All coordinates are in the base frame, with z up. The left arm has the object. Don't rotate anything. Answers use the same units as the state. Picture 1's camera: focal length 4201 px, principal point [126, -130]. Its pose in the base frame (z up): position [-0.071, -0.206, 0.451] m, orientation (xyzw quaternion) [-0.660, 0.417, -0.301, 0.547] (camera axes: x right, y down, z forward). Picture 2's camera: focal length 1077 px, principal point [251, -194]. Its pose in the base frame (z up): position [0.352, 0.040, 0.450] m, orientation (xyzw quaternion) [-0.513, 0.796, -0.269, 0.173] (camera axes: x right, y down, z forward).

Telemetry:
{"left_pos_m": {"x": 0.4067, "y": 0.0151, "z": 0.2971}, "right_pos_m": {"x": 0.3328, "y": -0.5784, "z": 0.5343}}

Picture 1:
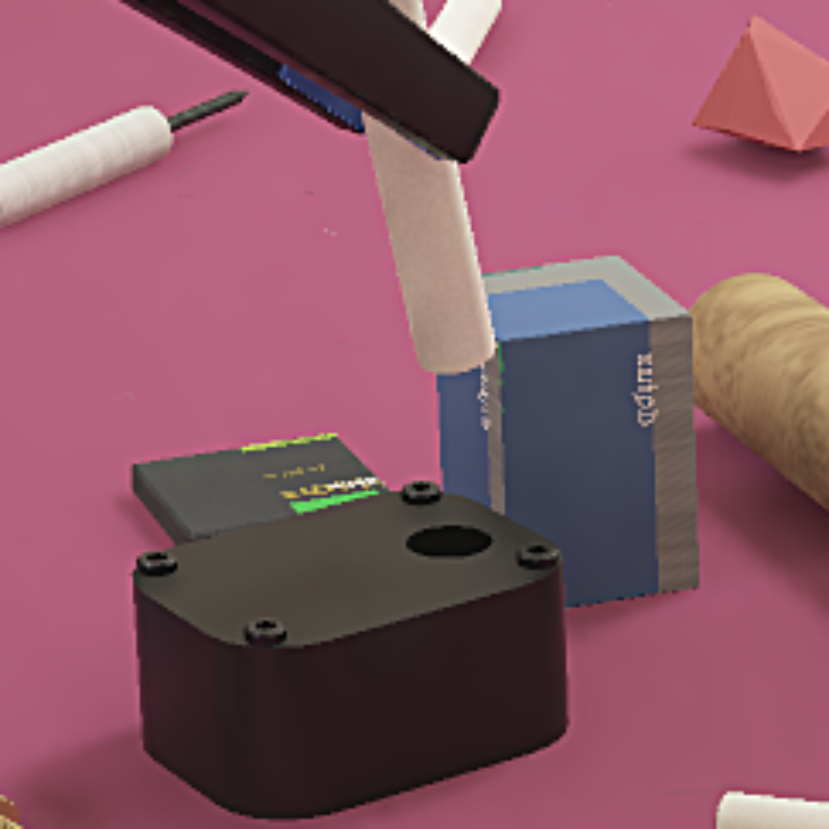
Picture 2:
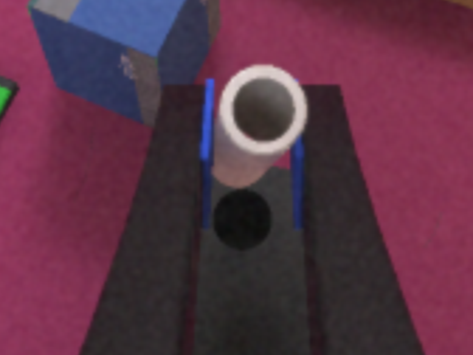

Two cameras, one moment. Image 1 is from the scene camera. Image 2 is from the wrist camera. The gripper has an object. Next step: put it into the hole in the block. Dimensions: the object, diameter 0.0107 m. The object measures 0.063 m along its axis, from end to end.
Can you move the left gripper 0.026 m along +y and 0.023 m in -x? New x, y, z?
{"x": 0.3837, "y": 0.0411, "z": 0.2971}
